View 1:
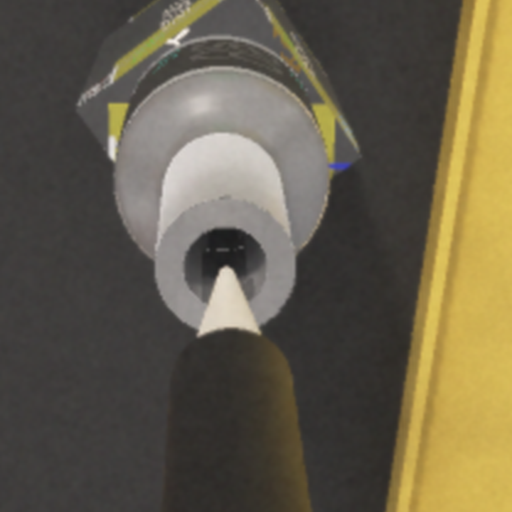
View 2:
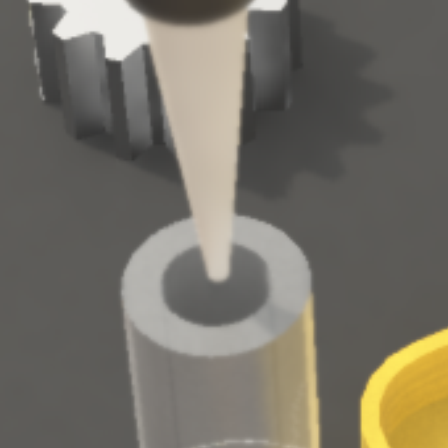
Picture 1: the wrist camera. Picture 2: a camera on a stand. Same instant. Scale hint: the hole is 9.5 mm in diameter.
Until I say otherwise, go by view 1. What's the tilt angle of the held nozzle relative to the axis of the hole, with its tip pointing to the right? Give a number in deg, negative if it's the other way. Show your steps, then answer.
Tip at (226, 274)
50 mm back along its center line: (233, 460)
If it were straight, that would be at (235, 463)
The difference has a component of 1.0 px to the left
At about 12.46 px/mm, that's 1.0 / 12.46 = 0.1 mm
Its back end leans asin(0.1 / 50) = 0° that way
Answer: 0

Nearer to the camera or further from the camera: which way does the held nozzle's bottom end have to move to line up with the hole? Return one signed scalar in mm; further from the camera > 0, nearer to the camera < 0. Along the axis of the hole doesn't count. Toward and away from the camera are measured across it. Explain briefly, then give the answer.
View 1: tip at (226, 274), hole at (225, 268)
View 2: tip at (218, 273), hole at (216, 283)
Let g be the gap along the axis, d the offset away from view 1's camera, and s the offset to the right in view 1
s ≈ 0.1 mm
In view 1 it looks 0.7 mm out along the axis: 0.3 g + 0.95 d = 0.7
In view 2 it looks 0.9 mm out along the axis: 0.66 g - 0.65 d + 0.37 s = 0.9
Solving: g = 1.6 mm, d = 0.2 mm
Answer: -0.2

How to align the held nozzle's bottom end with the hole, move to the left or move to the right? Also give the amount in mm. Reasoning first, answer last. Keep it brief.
Tip at (226, 274), hole at (225, 268)
Gap along the axis ≈ 1.5 mm
Pushed straight in, it lands at (226, 270)
Its miss has a component of 0.9 px to the right
Scale that way ≈ 8.89 px/mm
Offset = 0.9 / 8.89 = 0.1 mm
Answer: left, 0.1 mm

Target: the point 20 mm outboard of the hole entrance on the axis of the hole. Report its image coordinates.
(227, 328)

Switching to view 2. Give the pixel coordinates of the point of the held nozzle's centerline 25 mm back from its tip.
(199, 58)

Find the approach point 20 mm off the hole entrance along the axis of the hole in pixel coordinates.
(202, 116)

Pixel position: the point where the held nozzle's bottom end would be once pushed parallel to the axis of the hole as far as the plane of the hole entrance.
(219, 285)
